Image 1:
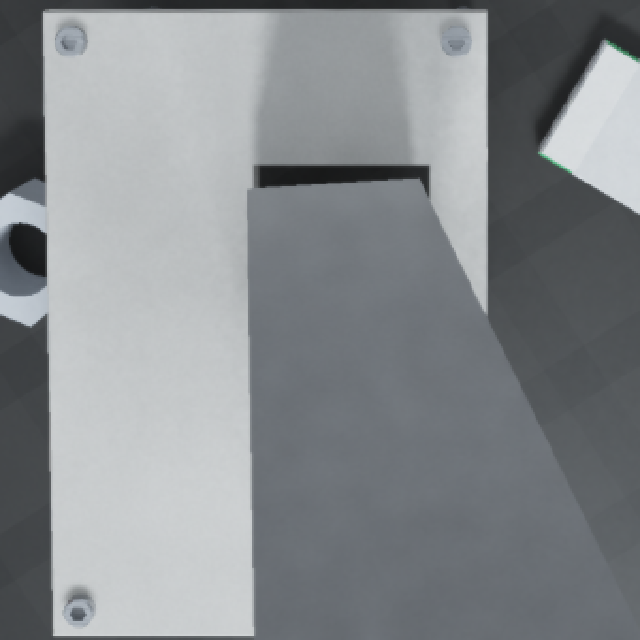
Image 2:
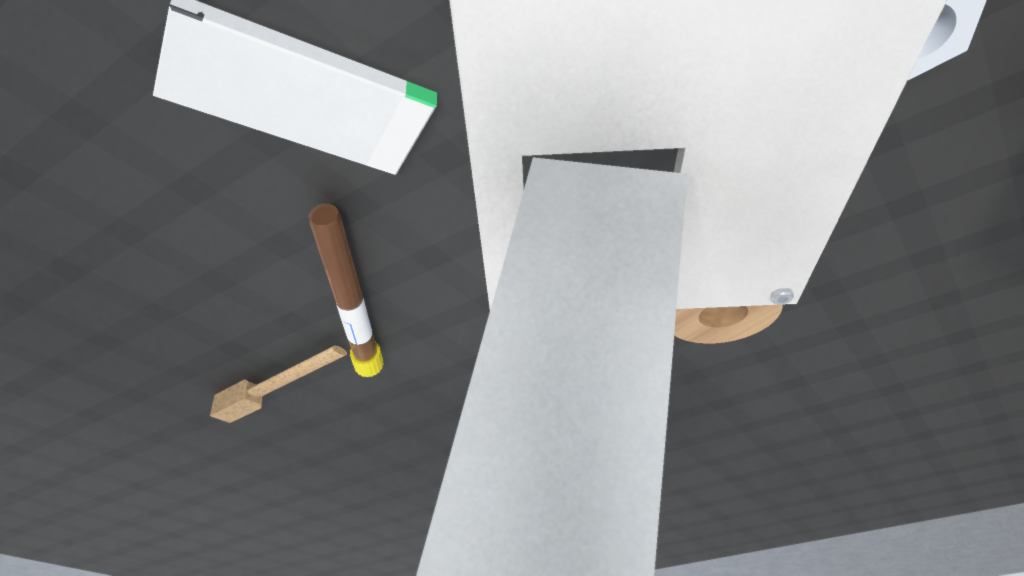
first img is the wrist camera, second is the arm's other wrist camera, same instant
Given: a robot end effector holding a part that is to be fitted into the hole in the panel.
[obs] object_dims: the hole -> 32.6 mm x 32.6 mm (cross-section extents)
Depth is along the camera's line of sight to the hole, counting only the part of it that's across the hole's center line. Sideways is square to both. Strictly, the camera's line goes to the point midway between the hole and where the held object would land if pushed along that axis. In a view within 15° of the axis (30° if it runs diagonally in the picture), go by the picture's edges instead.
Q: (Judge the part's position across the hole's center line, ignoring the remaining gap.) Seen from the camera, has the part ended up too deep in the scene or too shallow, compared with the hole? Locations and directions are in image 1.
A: Too deep
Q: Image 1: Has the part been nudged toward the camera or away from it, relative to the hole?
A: Away from it
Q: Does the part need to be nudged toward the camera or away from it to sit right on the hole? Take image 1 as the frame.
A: Toward it
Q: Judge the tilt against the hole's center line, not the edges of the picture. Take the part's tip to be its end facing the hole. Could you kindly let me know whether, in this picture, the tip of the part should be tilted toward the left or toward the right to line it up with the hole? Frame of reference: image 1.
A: The tip should be tilted toward the right.
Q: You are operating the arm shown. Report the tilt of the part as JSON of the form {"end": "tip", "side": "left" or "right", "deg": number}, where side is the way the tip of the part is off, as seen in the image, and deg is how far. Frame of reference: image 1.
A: {"end": "tip", "side": "left", "deg": 14}
